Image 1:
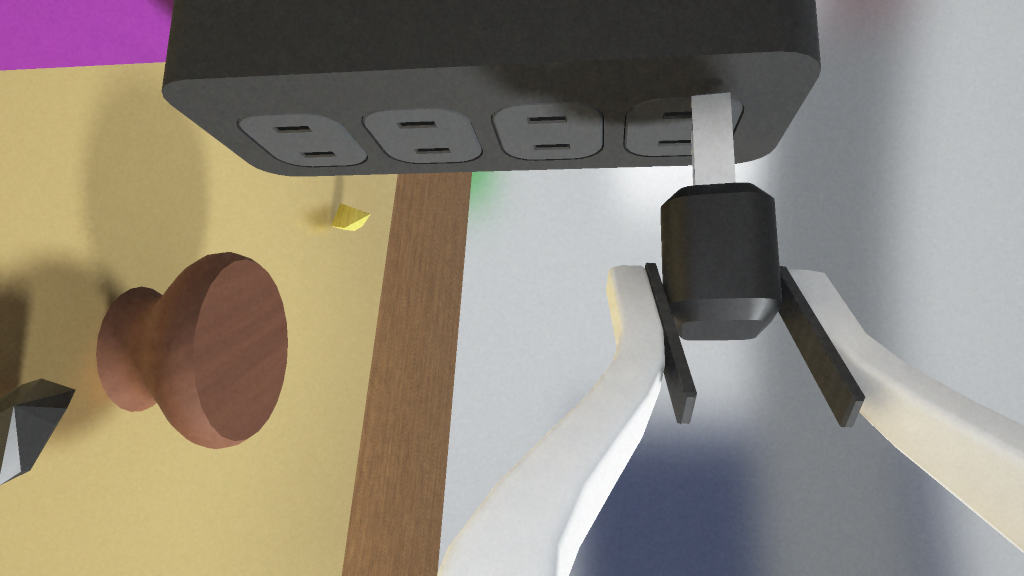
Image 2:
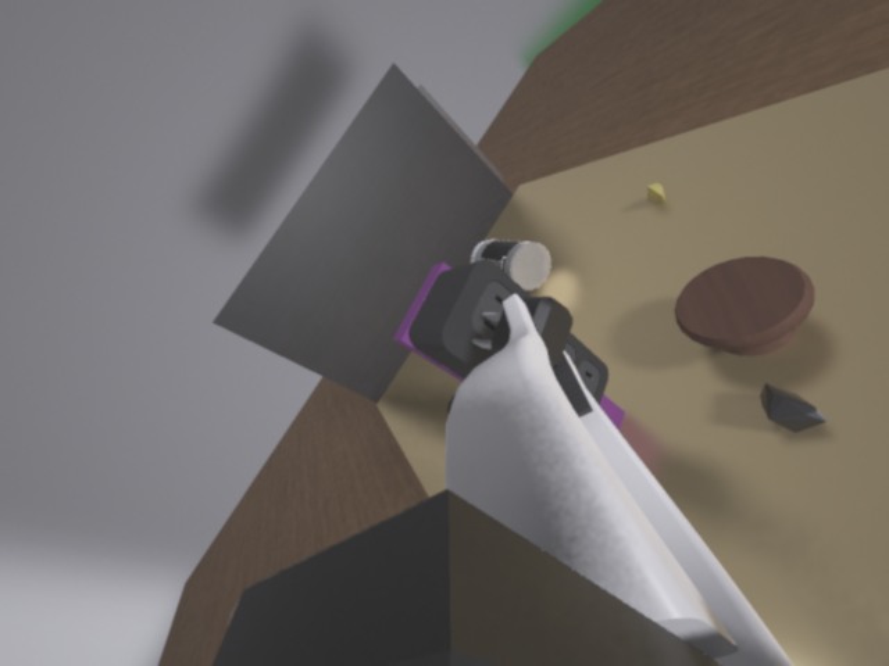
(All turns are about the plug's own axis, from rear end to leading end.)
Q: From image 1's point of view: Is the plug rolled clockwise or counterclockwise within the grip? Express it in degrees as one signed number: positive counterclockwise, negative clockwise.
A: 15
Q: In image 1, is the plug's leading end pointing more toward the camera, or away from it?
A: Away
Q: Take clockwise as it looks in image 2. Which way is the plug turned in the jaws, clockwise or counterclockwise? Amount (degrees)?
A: 15° counterclockwise
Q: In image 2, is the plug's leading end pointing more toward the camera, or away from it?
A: Away
